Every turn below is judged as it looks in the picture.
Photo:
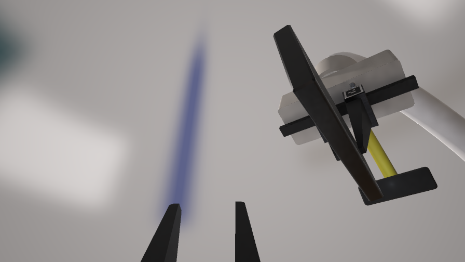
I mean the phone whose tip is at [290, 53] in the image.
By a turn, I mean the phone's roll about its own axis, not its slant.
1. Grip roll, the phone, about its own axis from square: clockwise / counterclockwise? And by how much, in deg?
Counterclockwise, 6.9°
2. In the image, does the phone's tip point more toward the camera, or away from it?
Toward
